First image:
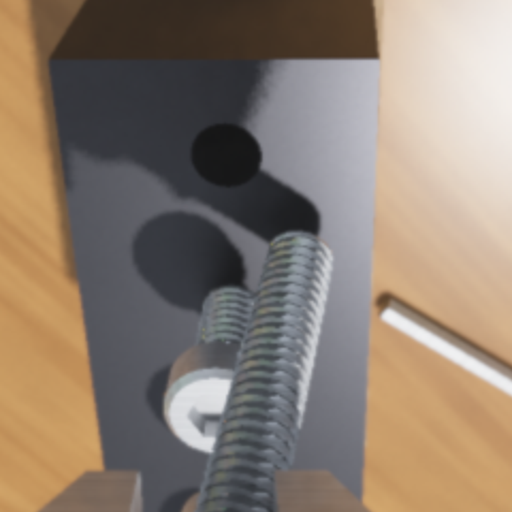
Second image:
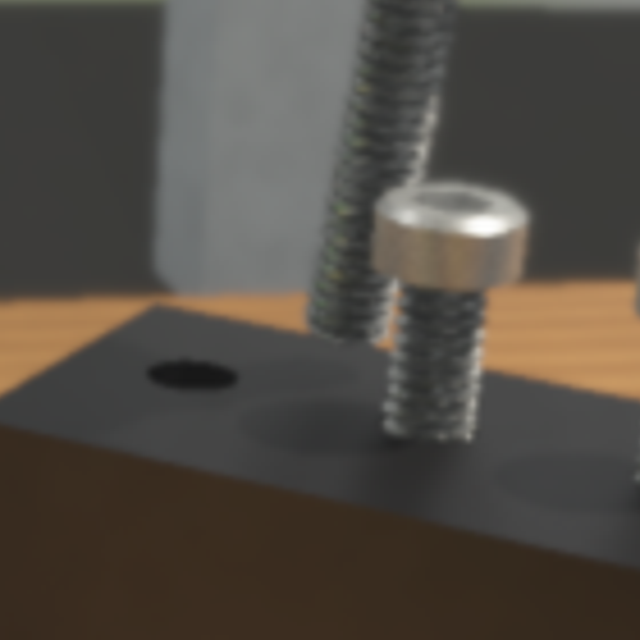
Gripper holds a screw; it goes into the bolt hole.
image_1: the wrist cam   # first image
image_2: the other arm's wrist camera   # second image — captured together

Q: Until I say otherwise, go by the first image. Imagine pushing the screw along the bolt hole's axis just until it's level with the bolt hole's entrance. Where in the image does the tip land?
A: (301, 236)
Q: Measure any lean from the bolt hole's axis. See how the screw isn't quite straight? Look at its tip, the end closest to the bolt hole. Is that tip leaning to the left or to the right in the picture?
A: Right
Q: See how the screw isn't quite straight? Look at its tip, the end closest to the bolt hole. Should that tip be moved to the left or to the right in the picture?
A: Left
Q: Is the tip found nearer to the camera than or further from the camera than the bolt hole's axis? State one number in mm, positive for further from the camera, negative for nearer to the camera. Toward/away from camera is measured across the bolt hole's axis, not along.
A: 9.7
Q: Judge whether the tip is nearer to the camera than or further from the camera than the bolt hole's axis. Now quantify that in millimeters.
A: 9.7 mm further
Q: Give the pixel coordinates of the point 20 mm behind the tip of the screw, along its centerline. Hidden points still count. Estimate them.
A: (269, 383)
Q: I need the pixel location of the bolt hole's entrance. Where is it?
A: (226, 155)
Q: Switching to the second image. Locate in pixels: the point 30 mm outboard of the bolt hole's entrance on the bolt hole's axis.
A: (211, 34)
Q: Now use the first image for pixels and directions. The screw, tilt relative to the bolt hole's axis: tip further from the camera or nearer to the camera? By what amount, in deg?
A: 10° nearer
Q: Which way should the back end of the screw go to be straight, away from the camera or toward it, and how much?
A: Toward the camera, 10 degrees.
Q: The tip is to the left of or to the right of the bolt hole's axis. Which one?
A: right
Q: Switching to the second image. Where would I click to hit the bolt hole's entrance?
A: (192, 375)
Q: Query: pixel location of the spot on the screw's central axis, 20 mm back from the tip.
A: (386, 122)
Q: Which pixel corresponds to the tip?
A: (344, 328)
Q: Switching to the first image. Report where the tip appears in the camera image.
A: (300, 255)
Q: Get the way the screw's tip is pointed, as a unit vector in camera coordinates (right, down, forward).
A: [0.21, -0.63, 0.75]
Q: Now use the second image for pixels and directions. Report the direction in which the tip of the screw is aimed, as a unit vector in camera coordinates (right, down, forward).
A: [-0.16, 0.80, 0.58]
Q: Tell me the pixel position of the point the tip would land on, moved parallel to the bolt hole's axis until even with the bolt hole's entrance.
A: (341, 371)
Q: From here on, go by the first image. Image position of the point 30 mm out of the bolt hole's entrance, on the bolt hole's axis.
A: (196, 307)
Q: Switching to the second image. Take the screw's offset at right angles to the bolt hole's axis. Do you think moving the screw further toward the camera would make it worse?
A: No
